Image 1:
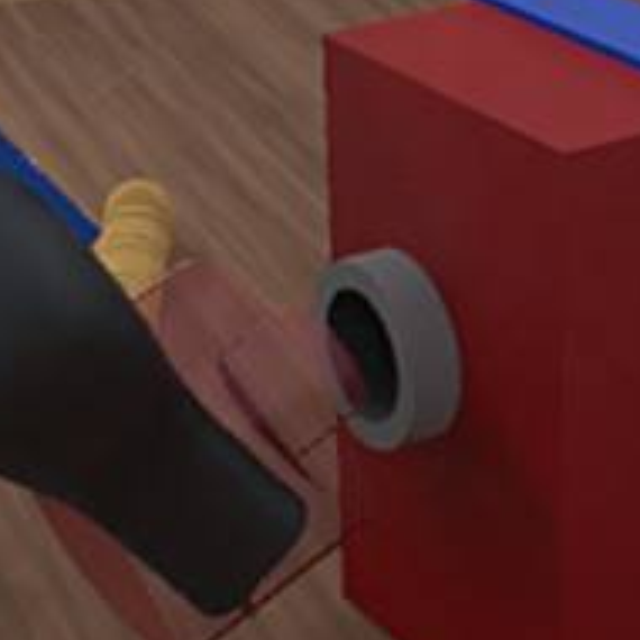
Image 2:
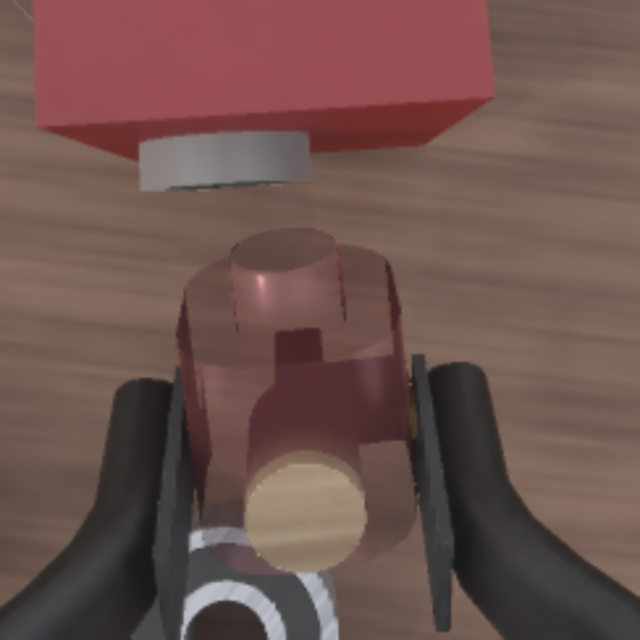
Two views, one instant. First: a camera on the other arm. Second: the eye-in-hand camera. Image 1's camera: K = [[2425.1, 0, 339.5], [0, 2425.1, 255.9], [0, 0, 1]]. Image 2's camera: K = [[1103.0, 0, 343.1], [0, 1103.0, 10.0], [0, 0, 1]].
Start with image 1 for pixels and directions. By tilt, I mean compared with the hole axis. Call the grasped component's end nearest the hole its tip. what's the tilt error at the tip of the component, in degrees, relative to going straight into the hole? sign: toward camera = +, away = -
+9°
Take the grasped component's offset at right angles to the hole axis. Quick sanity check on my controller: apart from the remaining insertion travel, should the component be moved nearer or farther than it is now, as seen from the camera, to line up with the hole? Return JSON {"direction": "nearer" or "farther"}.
{"direction": "farther"}
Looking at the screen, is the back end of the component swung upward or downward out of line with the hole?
downward
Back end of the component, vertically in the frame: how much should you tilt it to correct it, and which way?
20°, up
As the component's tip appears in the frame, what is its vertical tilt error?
Tip tilted up
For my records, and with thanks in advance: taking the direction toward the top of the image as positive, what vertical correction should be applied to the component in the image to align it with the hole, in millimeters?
-1.1 mm
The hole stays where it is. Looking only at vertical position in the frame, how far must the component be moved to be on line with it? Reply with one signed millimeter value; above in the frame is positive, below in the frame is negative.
-1.1 mm
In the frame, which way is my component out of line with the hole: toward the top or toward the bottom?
top
